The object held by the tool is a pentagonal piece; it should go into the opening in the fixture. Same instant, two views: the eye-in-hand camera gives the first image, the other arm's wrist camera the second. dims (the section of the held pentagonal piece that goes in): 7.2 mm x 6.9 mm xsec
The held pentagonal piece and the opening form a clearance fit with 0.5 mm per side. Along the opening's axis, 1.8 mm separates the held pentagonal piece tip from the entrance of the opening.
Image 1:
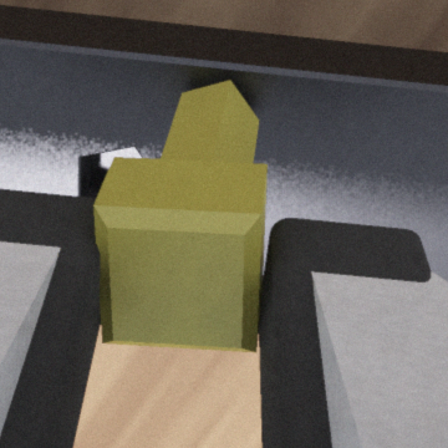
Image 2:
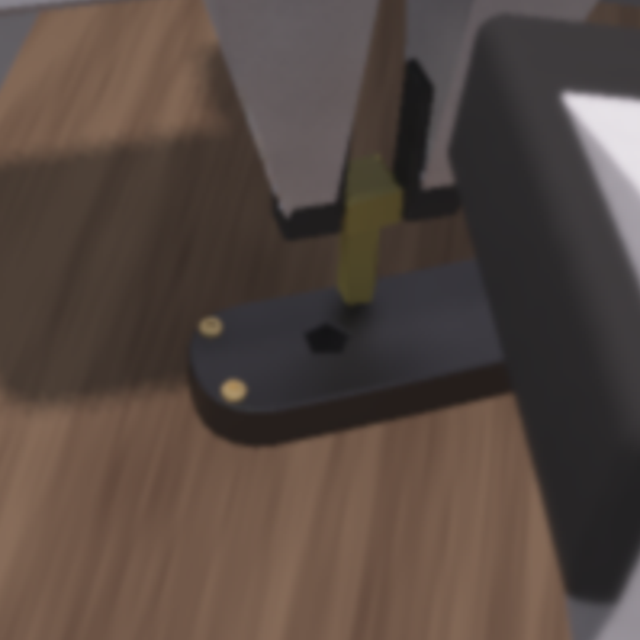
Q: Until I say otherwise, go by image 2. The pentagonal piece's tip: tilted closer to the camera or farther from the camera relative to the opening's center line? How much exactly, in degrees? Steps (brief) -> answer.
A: If it were straight, the pentagonal piece would be seen about 46° from end-on
It's seen about 45° from end-on
Its tail end leans 46 - 45 = 1° closer to the camera, so its tip points farther from the camera
Answer: 1° farther

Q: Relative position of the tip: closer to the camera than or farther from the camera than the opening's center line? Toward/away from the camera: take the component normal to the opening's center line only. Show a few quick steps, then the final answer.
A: Image 2: tip at (357, 291), opening at (326, 338)
Image 1: tip at (216, 118), opening at (117, 187)
Let g be the gap along the axis, d the offset away from image 2's camera, and s the offset to the right in image 2
s ≈ 4.9 mm
In image 2 it looks 9.3 mm out along the axis: 0.7 g + 0.72 d - 0.01 s = 9.3
In image 1 it looks -8.6 mm out along the axis: 0.45 g - 0.88 d + 0.13 s = -8.6
Solving: g = 1.7 mm, d = 11.4 mm
Answer: Farther

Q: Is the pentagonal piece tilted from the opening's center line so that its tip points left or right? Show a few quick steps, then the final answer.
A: Tip at (357, 291)
20 mm back along its center line: (361, 212)
If it were straight, that would be at (364, 211)
The difference has a component of 3.0 px left
At about 5.57 px/mm, that's 3.0 / 5.57 = 0.5 mm
Its tail end leans asin(0.5 / 20) = 1° that way, so its tip points right
Answer: Right

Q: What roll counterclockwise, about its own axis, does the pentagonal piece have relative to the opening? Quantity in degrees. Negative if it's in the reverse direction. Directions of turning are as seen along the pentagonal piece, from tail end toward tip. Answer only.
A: 4
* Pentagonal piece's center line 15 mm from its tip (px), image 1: (199, 193)
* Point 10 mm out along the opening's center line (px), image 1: (101, 237)
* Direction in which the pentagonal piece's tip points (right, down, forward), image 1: [0.08, -0.53, 0.84]
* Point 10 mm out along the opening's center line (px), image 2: (329, 300)
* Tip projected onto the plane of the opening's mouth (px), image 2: (356, 297)
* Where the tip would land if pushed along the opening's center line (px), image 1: (217, 111)
